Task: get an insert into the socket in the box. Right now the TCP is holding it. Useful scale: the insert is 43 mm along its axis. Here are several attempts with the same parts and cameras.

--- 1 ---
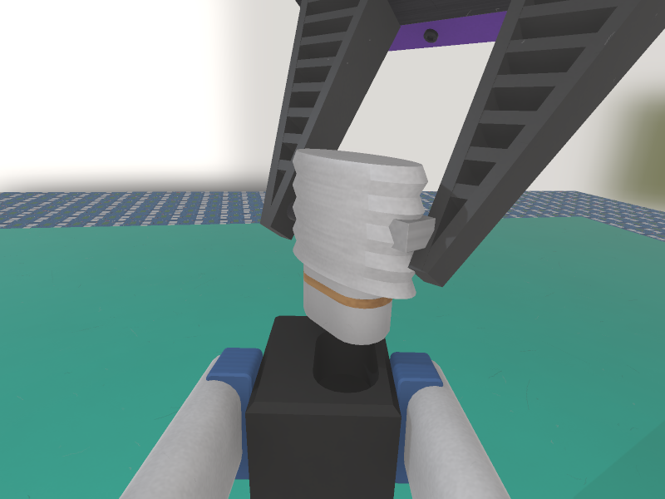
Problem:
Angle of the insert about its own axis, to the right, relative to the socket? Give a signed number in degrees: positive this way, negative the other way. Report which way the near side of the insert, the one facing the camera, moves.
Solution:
38
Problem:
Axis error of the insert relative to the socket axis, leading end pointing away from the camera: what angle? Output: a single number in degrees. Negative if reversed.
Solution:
0
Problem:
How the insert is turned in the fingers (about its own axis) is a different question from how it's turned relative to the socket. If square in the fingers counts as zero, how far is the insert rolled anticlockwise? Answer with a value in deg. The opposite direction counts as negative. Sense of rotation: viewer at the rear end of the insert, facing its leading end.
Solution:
-11

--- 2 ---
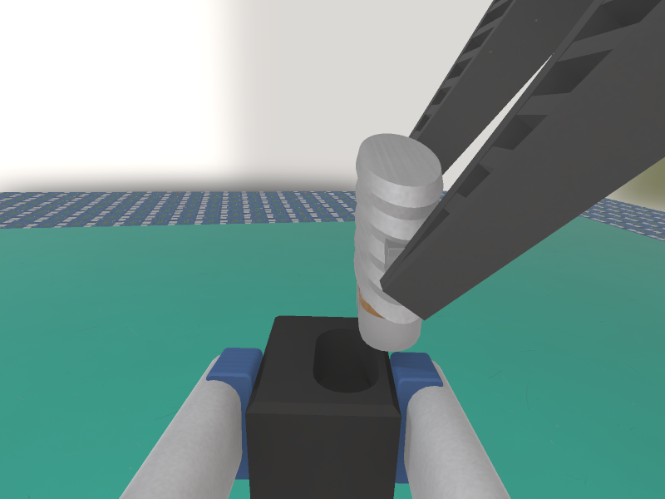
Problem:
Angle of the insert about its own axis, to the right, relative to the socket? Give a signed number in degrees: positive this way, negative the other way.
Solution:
1
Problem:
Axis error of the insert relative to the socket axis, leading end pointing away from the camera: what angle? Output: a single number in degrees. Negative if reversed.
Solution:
10
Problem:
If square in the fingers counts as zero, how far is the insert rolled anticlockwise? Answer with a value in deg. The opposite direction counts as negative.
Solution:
0

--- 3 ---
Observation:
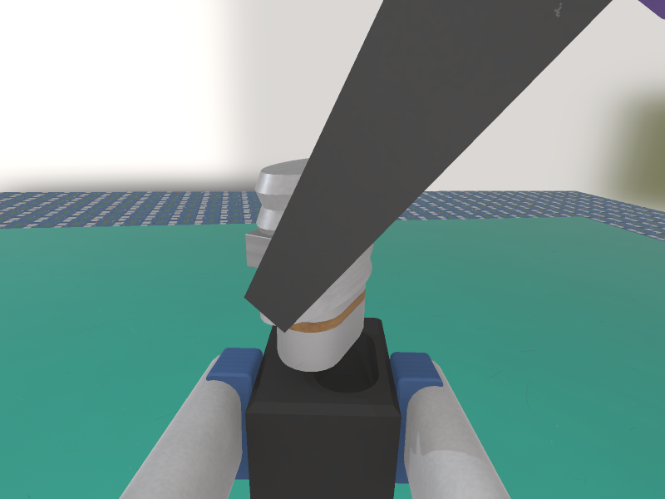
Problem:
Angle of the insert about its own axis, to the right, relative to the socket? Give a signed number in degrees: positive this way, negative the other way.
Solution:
-25
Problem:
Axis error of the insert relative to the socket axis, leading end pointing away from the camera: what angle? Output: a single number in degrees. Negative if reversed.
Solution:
0
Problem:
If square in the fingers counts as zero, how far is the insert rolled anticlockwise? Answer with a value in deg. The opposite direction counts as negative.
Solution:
-7
